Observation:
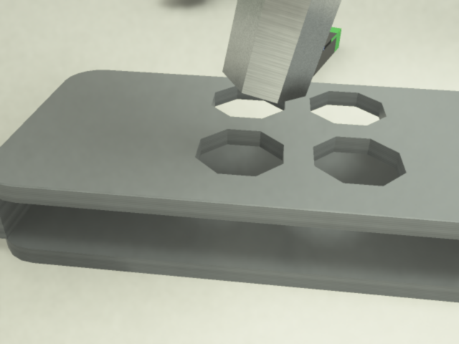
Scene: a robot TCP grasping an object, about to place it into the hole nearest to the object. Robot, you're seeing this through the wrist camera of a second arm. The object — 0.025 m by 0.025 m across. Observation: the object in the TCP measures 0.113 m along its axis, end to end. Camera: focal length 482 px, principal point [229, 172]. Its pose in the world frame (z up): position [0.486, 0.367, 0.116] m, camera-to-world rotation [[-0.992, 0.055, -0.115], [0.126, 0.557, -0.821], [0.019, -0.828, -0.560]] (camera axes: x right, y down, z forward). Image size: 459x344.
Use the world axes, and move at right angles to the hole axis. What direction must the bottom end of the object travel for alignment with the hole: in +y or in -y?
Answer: -y
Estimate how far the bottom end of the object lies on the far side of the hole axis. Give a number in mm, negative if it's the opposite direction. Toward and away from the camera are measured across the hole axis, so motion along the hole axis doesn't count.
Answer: -2
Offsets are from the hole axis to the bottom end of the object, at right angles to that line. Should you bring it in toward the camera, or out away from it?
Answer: Out away from it
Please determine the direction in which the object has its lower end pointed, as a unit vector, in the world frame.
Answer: [0.14, -0.22, -0.97]
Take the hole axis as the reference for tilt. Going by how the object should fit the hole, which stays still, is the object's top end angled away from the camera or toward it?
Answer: The top end is angled 11 degrees toward the camera.
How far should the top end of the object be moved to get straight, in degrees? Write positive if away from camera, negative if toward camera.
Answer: +11°
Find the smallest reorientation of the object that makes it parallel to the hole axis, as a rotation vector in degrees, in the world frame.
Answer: [13, 8, 0]
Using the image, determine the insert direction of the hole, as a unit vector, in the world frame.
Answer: [0.00, 0.00, -1.00]
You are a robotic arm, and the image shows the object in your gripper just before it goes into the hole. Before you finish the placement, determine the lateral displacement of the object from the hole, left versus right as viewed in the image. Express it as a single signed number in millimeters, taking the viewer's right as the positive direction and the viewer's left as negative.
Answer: +7 mm
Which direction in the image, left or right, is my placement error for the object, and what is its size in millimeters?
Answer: Right, 7 mm
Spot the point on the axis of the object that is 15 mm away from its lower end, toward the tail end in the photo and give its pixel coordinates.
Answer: [280, 29]
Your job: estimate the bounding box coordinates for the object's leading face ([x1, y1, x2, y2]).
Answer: [223, 49, 308, 102]
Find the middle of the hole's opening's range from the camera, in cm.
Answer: 16.1 cm
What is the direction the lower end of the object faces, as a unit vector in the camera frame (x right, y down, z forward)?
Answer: [-0.19, 0.69, 0.70]
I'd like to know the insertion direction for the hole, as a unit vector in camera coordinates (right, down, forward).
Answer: [-0.02, 0.83, 0.56]
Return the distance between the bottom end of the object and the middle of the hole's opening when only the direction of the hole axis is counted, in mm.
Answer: 28 mm
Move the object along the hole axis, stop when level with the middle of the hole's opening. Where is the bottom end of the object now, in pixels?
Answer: [261, 155]
